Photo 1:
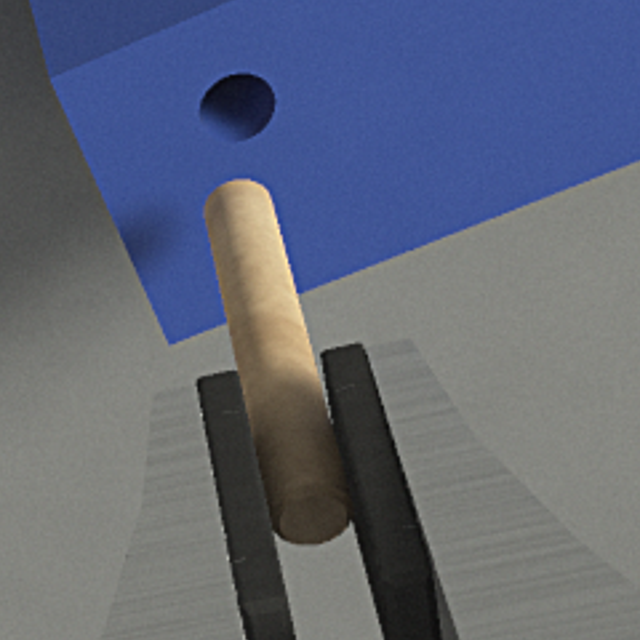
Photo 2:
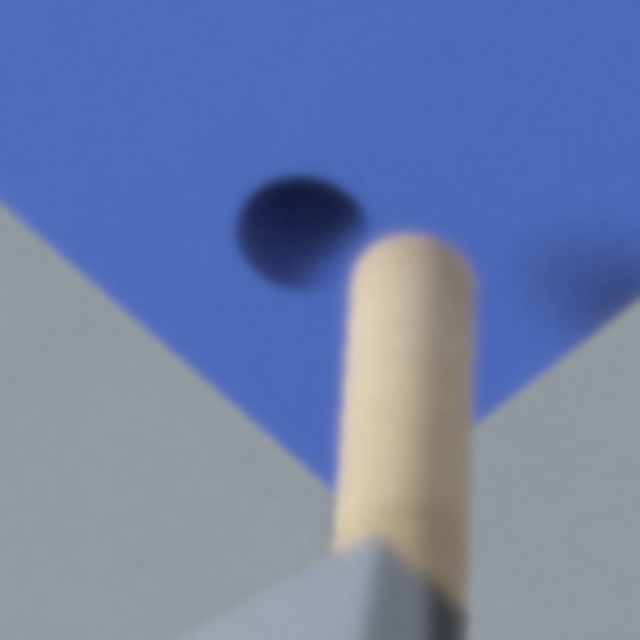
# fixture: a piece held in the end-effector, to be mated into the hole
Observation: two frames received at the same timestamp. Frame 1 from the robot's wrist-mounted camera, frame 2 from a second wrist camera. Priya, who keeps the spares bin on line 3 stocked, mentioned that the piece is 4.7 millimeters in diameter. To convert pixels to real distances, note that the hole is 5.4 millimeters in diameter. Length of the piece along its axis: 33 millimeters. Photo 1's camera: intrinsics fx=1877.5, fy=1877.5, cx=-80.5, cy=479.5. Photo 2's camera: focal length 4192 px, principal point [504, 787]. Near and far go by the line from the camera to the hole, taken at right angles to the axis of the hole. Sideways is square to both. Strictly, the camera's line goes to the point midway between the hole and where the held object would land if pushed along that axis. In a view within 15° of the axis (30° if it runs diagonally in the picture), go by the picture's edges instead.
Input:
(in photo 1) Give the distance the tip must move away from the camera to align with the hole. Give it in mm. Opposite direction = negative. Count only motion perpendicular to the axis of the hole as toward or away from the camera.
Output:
-4

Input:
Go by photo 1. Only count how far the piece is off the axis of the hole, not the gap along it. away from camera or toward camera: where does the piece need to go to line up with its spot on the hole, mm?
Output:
toward camera, 4 mm
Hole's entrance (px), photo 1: [237, 108]
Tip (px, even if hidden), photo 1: [237, 205]
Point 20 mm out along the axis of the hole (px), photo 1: [302, 265]
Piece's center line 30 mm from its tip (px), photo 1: [305, 489]
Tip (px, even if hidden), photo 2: [415, 278]
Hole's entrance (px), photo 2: [303, 234]
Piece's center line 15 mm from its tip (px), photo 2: [403, 528]
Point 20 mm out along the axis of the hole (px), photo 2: [250, 536]
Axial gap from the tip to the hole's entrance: 5 mm
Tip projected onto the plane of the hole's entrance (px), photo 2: [424, 210]
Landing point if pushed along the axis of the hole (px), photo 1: [223, 170]

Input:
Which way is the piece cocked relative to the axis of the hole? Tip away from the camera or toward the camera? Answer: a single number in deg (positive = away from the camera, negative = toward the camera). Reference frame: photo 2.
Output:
-3
